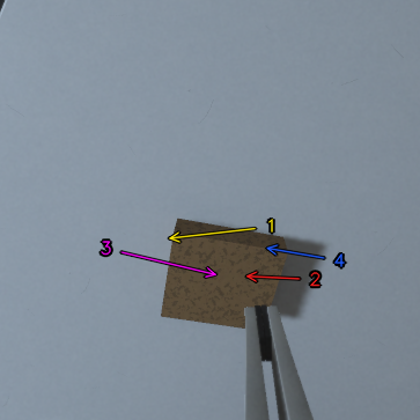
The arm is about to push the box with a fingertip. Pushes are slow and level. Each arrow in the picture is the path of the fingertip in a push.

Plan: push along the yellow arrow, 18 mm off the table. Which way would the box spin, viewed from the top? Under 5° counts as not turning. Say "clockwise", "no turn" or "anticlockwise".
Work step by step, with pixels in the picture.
The push goes from [255, 228] to [170, 238].
In the picture, it goes mostly left.
The center of mass is at [221, 276]. Projected to the push's height, it's at [221, 282].
The push's line passes above the center of mass.
Pushing left, above the center of mass, turns it counterclockwise.
Answer: anticlockwise
